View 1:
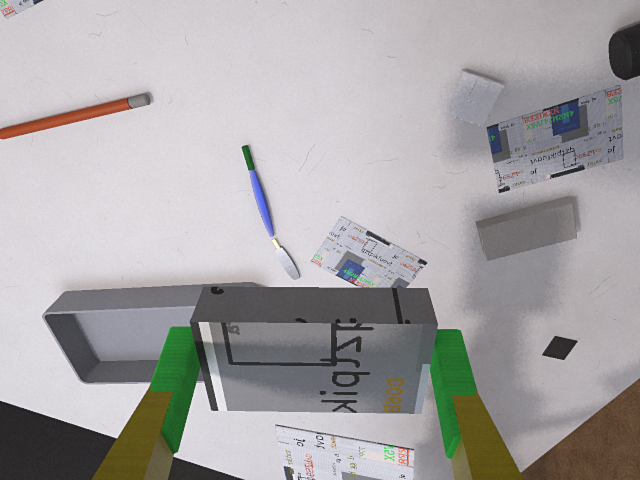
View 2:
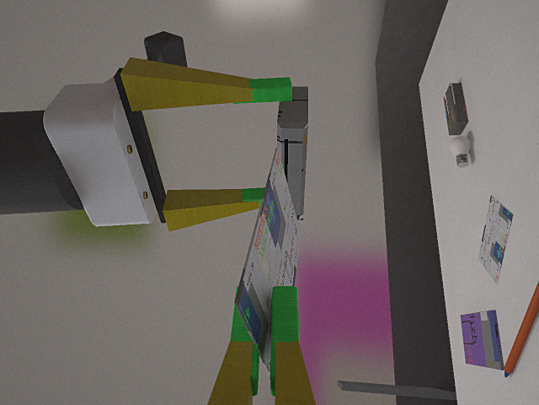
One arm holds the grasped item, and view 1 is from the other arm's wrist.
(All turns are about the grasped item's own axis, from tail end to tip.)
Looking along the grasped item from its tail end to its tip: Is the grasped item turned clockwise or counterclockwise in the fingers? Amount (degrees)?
counterclockwise, 13°

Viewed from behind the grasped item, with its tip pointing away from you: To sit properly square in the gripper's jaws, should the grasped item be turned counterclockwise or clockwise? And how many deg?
clockwise, 13°

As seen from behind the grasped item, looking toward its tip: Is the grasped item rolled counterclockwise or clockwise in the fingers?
counterclockwise
